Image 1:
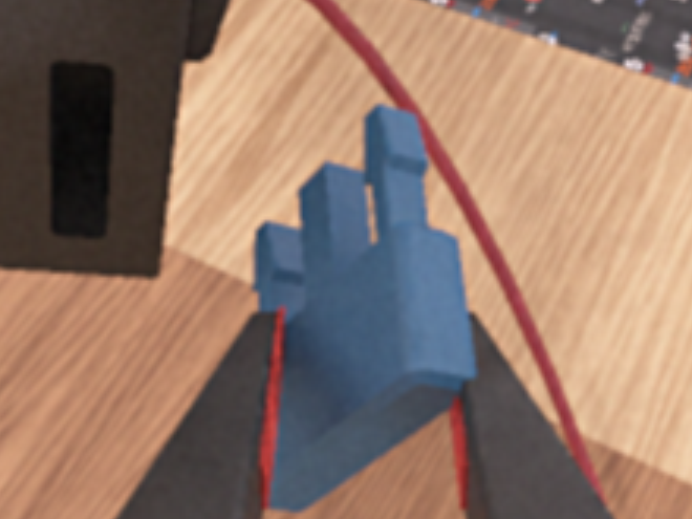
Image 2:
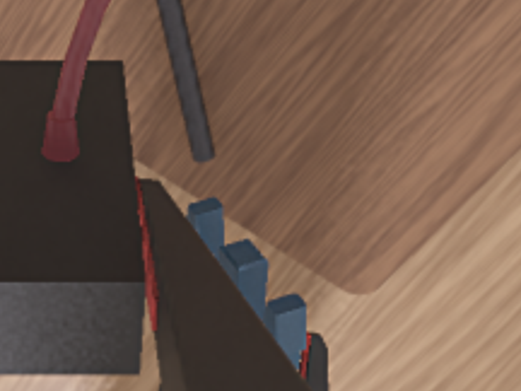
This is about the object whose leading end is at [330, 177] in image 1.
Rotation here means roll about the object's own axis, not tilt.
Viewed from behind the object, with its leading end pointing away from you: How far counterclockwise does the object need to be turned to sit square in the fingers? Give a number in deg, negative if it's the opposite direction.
31.5
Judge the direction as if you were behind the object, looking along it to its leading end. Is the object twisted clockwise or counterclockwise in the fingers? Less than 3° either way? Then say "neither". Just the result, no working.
Clockwise
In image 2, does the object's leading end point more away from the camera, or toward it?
Toward
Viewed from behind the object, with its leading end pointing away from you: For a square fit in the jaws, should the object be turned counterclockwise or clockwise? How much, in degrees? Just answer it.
31.5° counterclockwise
